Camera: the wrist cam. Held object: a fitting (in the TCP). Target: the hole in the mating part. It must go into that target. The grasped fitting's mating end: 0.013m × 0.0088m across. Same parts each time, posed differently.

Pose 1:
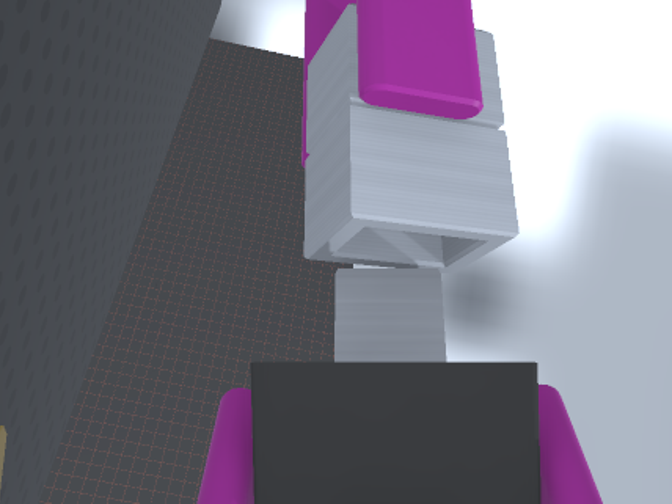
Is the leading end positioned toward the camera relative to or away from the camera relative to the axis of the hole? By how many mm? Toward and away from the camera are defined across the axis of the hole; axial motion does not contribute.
7.9 mm away
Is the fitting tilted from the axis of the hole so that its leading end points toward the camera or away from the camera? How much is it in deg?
0°
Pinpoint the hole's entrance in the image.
[407, 248]
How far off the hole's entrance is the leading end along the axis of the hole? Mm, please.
1.3 mm

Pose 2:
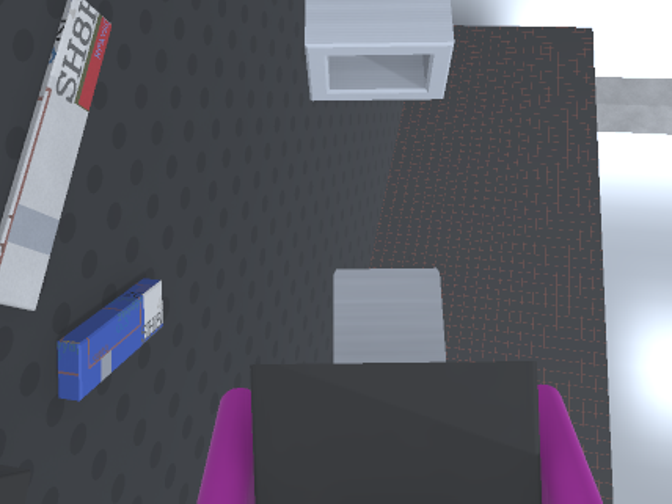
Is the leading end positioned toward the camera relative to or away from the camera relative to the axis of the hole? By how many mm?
0.0 mm
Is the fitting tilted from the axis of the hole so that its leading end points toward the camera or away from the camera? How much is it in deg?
0°
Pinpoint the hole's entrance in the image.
[378, 74]
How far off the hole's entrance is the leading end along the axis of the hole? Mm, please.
30.0 mm

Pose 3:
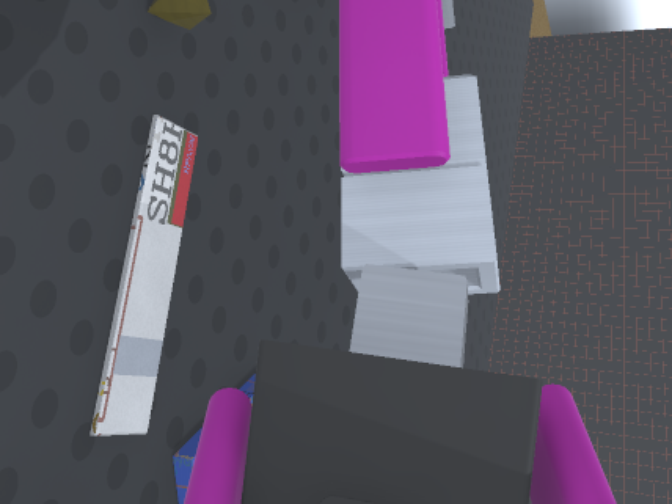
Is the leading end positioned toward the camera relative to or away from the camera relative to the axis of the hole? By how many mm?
12.0 mm toward
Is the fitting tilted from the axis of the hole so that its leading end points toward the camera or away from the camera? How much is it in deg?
2° away
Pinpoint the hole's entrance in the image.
[424, 282]
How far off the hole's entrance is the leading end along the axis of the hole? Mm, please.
2.9 mm
